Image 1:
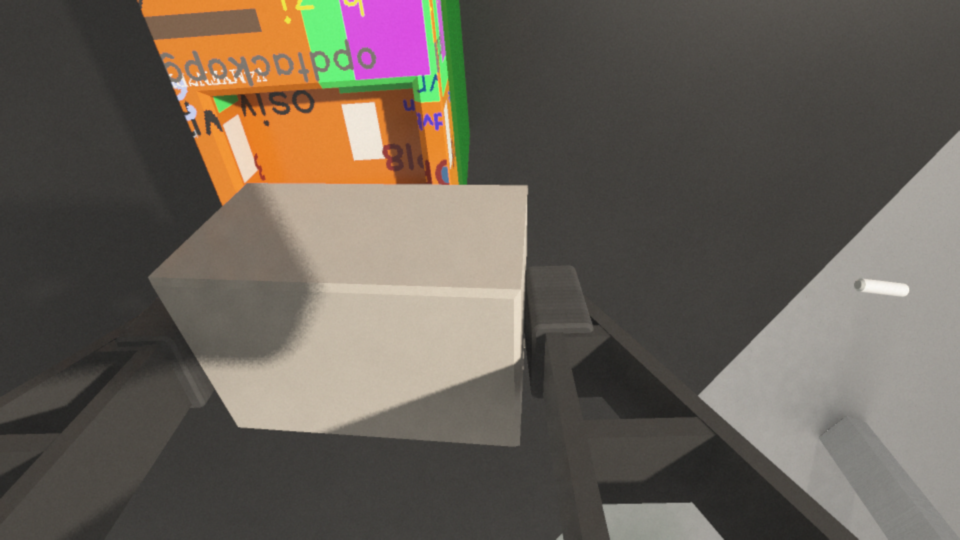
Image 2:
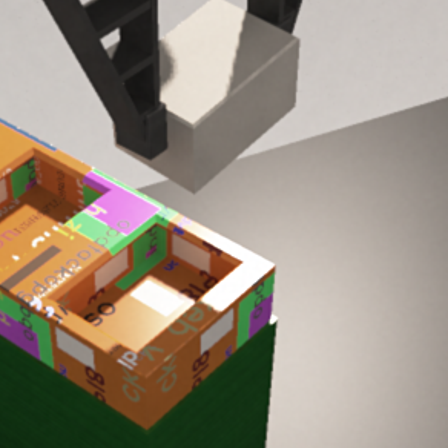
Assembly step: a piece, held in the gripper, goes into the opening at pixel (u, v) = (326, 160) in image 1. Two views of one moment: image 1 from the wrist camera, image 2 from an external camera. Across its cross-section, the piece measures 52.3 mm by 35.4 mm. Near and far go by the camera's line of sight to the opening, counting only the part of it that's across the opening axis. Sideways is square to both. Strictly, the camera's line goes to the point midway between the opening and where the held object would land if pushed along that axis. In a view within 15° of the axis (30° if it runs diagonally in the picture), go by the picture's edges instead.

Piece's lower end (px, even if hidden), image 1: [398, 259]
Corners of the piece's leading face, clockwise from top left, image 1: [255, 185], [522, 187], [521, 323], [303, 314]
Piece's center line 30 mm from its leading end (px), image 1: [351, 374]
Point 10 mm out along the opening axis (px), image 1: [316, 173]
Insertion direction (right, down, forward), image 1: [0.00, -0.57, 0.82]
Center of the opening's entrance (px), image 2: [146, 279]
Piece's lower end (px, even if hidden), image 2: [205, 128]
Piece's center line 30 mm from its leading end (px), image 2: [204, 57]
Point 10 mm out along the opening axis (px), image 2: [146, 259]
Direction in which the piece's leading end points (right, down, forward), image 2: [0.08, 0.55, 0.83]
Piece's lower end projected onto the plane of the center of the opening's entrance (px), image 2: [203, 243]
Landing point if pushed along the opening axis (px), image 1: [423, 164]
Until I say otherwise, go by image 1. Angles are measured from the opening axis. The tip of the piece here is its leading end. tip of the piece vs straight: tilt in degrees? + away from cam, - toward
-6°
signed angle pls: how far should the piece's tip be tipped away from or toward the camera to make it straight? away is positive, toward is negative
+6°
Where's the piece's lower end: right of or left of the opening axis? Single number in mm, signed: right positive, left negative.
25
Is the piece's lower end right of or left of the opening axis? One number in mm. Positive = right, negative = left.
25
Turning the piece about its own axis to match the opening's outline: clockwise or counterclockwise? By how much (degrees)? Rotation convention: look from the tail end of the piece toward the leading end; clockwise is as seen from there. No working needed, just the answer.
Counterclockwise, 1°
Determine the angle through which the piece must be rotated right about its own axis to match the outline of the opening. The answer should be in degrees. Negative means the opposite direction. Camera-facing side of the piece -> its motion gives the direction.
-1
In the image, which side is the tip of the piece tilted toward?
Right
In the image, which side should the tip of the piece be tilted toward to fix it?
Left
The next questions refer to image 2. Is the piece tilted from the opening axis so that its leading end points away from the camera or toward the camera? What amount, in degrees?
Away, 7°
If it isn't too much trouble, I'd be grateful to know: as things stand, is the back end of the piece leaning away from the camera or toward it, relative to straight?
Toward
